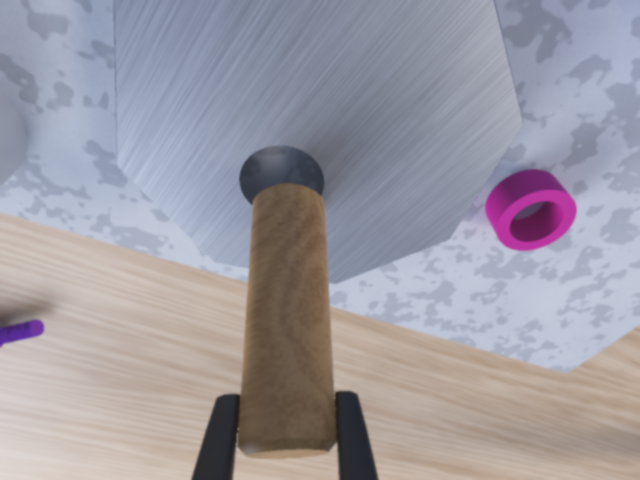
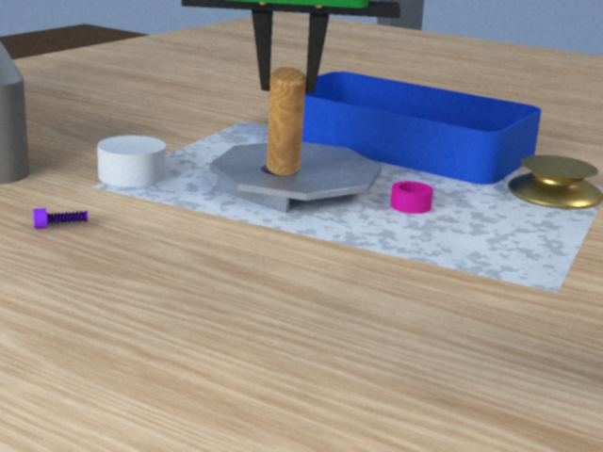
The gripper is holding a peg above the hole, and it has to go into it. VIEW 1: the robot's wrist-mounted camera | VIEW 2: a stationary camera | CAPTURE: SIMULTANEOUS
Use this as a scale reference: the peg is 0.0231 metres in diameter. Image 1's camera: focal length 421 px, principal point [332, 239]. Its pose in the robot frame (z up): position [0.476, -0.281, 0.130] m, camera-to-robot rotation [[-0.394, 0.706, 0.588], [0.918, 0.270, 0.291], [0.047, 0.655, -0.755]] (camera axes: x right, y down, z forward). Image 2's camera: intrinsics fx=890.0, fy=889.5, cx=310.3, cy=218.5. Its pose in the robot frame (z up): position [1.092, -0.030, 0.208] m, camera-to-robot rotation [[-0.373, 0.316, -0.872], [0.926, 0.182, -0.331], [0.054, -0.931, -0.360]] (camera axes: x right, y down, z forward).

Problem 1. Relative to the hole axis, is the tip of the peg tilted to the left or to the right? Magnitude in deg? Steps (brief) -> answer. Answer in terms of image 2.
Tip at [283, 167]
50 mm back along its center line: [286, 105]
If it were straight, that would be at [286, 96]
The difference has a component of 0.5 px to the right
At about 1.51 px/mm, that's 0.5 / 1.51 = 0.3 mm
Its back end leans asin(0.3 / 50) = 0° that way
So: 0°

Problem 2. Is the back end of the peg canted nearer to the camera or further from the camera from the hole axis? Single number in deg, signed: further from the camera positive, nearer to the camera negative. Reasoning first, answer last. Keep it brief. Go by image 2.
If it were straight, the peg would be seen about 72° from end-on
It's seen about 55° from end-on
Its back end leans 72 - 55 = 17° nearer to the camera, so its tip points further from the camera
So: -17

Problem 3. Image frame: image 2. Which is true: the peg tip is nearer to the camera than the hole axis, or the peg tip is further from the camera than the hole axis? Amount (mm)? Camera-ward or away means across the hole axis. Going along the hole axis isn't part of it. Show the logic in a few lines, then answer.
Image 2: tip at [283, 167], hole at [280, 169]
Image 1: tip at [289, 202], hole at [282, 183]
Let g be the gap along the axis, d the offset away from image 2's camera, and s the offset to the right in image 2
s ≈ 2.0 mm
In image 2 it looks 1.1 mm out along the axis: 0.95 g + 0.31 d = 1.1
In image 1 it looks 5.8 mm out along the axis: 0.55 g - 0.83 d - 0.11 s = 5.8
Solving: g = 2.9 mm, d = -5.3 mm
So: 5.3 mm nearer

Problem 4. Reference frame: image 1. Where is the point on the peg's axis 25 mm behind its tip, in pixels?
[288, 270]

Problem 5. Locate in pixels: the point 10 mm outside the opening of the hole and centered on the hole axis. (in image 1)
[280, 201]

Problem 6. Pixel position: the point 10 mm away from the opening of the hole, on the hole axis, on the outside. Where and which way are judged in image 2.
[280, 155]

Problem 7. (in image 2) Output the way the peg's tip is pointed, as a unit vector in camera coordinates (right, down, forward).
[-0.06, 0.79, 0.62]

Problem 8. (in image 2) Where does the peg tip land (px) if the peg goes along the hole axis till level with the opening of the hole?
[283, 171]

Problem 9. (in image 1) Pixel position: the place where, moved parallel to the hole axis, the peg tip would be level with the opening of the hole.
[289, 197]
